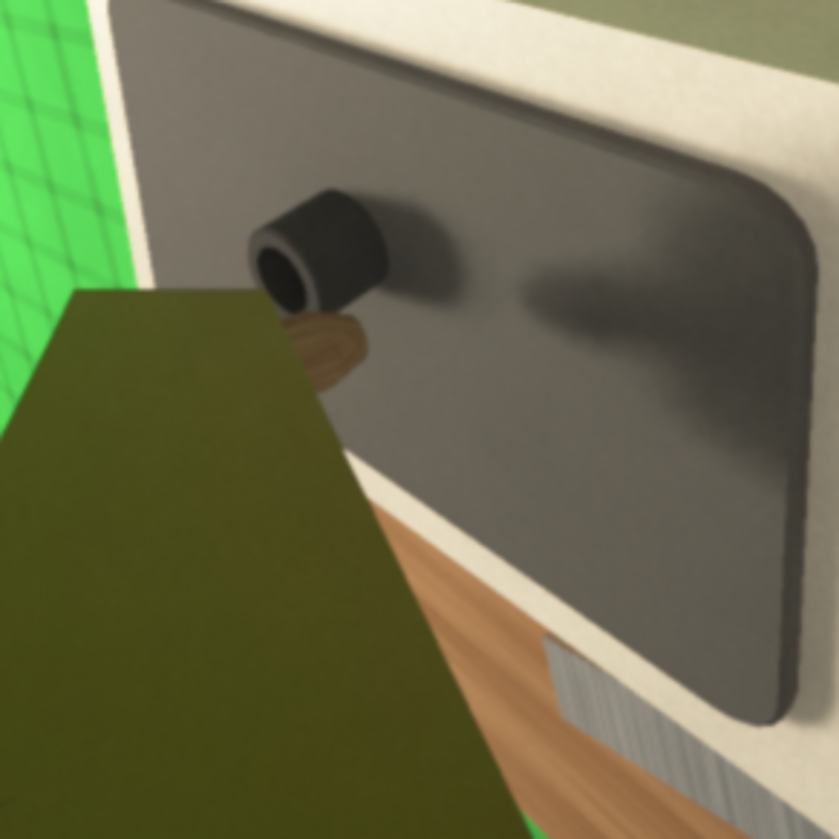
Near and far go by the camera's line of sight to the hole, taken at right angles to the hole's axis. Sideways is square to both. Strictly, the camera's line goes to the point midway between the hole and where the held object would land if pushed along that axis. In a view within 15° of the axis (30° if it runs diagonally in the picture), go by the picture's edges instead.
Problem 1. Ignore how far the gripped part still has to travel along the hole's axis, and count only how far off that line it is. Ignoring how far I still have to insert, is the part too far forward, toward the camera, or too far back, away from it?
It's too far forward.
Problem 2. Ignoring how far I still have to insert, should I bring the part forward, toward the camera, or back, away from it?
I should bring it back.
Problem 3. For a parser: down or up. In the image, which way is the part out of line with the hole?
down
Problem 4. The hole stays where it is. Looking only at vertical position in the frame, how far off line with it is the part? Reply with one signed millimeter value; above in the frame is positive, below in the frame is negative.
-9 mm
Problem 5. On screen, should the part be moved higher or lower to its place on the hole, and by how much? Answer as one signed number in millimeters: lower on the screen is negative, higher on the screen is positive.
+9 mm
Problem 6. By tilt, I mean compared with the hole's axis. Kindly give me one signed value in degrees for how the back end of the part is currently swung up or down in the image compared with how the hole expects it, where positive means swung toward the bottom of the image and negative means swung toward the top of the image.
-13.5°
